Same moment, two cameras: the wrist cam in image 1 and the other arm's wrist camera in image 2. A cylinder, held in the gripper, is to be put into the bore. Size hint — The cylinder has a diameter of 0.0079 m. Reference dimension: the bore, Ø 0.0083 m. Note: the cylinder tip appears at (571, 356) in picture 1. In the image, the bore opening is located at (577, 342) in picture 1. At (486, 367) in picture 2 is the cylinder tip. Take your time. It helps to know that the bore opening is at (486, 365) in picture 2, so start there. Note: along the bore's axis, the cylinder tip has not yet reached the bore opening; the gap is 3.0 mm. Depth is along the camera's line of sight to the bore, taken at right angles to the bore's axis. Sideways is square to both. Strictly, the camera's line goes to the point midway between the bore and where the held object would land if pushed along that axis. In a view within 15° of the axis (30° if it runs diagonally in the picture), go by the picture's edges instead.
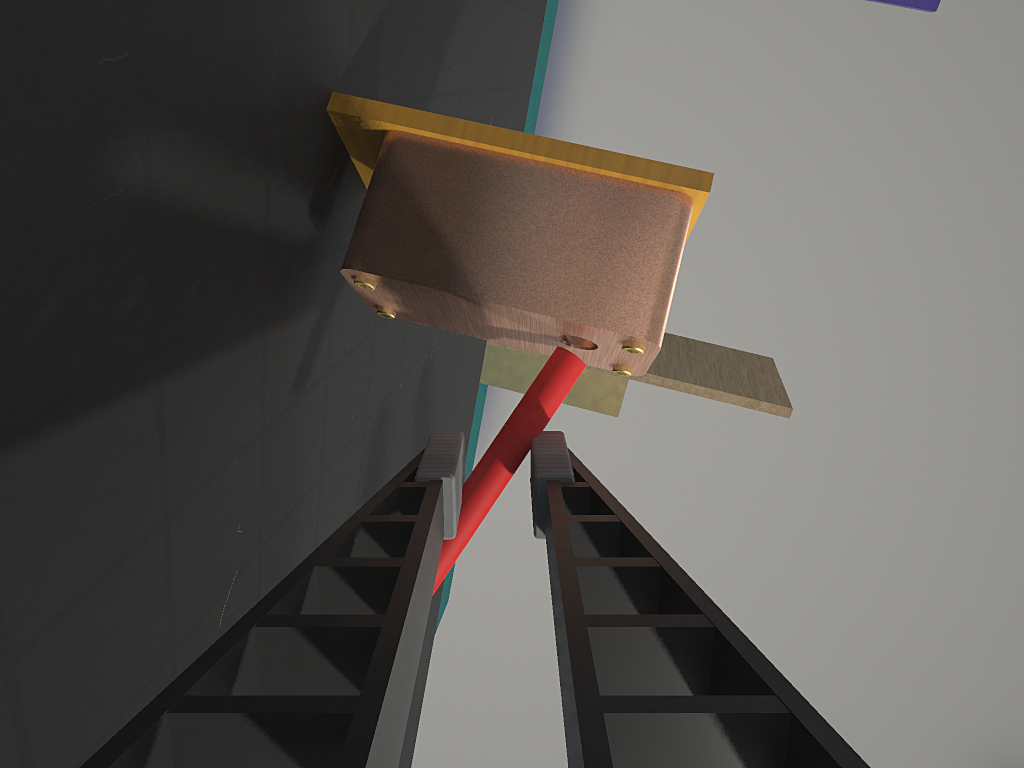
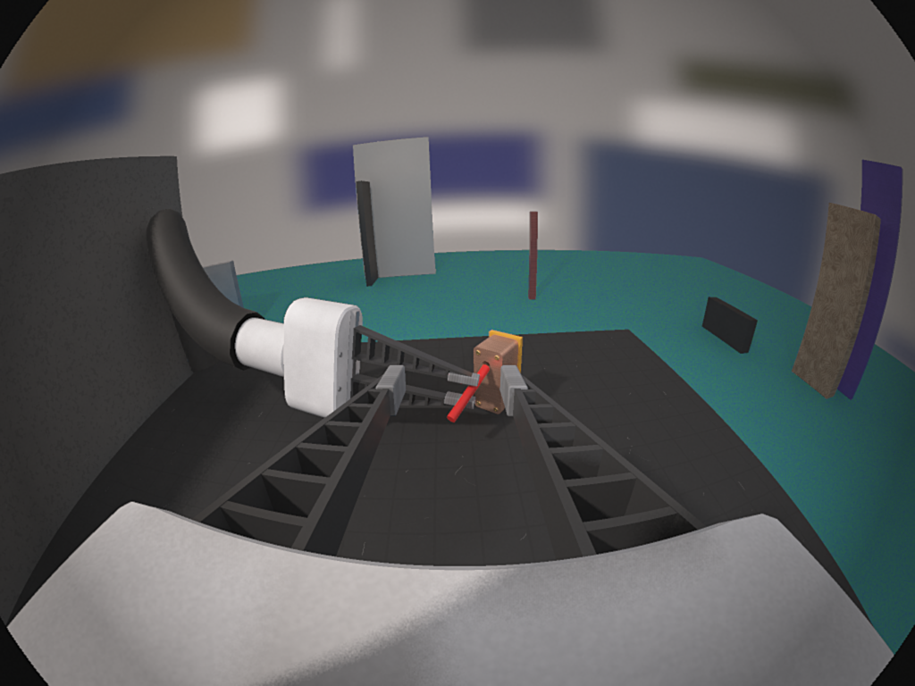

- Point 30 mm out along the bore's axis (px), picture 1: (544, 473)
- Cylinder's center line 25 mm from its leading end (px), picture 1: (509, 448)
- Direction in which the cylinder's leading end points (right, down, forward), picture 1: [0.56, -0.82, 0.13]
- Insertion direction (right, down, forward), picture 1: [0.26, -0.95, 0.19]
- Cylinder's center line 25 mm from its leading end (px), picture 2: (473, 386)
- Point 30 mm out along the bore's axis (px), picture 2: (468, 379)
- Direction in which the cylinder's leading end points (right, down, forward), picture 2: [0.51, -0.65, 0.56]
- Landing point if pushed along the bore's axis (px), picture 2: (487, 366)
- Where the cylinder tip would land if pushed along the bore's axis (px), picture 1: (574, 344)
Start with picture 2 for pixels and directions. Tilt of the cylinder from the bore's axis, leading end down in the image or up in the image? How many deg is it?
14° up
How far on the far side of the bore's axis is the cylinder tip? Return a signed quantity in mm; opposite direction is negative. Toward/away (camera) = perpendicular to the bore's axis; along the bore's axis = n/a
-0.8
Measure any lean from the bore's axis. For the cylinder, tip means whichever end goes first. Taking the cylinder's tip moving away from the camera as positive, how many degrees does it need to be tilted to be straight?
14°
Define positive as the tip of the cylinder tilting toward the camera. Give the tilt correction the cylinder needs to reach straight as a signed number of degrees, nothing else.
-14
